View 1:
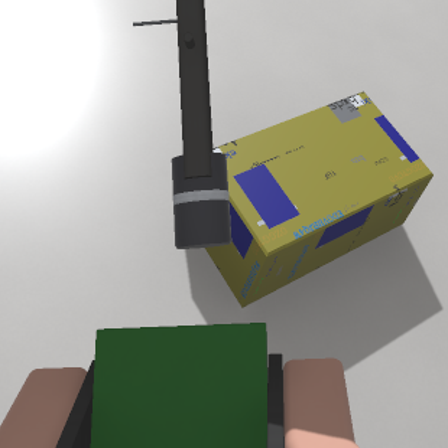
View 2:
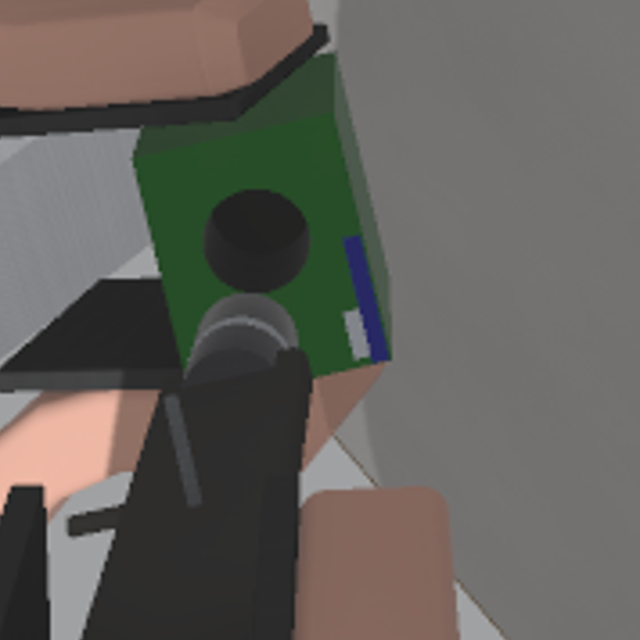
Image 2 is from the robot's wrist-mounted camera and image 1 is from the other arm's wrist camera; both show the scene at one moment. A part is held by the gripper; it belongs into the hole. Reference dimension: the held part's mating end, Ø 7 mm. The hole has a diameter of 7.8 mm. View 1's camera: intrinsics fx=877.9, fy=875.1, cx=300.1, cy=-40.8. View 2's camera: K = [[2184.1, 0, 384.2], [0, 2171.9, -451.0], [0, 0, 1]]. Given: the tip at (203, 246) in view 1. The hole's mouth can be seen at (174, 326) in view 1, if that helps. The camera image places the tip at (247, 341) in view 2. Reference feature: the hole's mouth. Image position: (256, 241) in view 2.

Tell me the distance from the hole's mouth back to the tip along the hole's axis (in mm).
9.0 mm
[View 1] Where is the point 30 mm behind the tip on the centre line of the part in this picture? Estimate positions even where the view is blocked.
(191, 15)
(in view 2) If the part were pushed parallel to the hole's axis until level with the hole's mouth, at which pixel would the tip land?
(253, 290)
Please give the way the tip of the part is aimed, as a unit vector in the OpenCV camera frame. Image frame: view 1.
[0.09, 0.93, -0.36]
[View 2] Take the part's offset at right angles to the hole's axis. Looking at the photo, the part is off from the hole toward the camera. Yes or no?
No
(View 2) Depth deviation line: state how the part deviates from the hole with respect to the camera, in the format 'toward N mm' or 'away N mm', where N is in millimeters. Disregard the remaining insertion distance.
away 3.6 mm
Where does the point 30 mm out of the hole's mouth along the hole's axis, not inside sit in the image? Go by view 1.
(178, 83)
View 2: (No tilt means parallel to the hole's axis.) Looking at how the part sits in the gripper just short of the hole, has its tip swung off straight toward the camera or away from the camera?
Its tip has swung 2.8° away from the camera.
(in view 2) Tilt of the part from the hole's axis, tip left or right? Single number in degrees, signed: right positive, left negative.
+2.3
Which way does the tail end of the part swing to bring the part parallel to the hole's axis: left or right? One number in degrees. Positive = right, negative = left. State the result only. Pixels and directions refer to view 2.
+2.3
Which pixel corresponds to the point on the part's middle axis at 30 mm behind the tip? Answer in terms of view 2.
(201, 539)
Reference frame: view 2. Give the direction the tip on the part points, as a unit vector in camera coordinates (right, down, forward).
[0.02, 0.00, 1.00]
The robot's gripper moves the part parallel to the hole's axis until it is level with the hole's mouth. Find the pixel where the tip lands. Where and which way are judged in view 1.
(203, 324)
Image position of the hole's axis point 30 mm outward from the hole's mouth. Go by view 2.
(233, 428)
